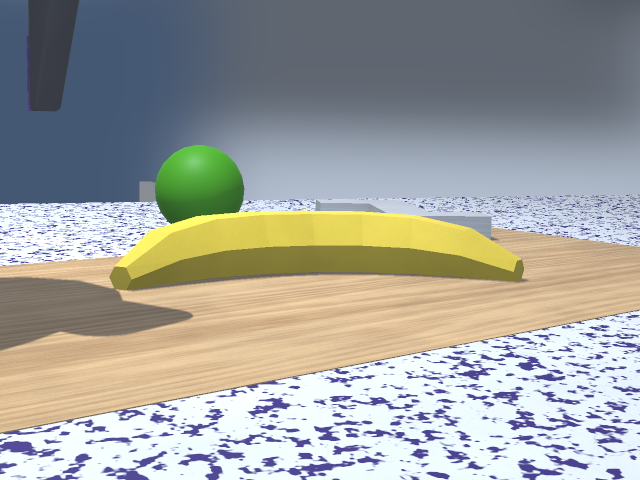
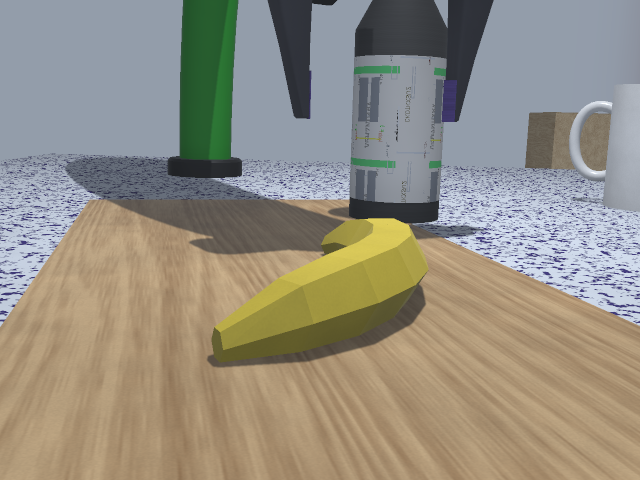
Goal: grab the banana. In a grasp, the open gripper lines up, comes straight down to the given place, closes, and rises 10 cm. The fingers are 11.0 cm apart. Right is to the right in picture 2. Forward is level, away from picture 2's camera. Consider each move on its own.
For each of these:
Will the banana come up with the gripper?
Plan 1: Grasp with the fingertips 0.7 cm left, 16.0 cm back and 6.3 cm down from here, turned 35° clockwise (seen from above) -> Yes
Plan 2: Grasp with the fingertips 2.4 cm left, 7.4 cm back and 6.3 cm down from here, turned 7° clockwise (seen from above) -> No
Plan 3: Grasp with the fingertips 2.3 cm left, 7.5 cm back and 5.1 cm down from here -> No
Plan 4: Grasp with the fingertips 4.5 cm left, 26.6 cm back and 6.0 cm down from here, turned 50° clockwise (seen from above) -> No
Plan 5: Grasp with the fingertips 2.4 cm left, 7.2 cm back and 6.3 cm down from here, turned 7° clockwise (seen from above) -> No
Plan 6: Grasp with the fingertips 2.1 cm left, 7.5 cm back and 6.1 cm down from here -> No
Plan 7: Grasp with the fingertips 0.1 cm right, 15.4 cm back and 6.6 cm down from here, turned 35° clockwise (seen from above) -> Yes
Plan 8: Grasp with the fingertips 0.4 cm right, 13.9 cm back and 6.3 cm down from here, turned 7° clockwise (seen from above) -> Yes
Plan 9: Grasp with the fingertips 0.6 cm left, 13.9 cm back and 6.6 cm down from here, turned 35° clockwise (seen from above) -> Yes
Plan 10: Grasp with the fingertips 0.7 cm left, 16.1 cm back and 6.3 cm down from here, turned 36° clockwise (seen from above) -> Yes
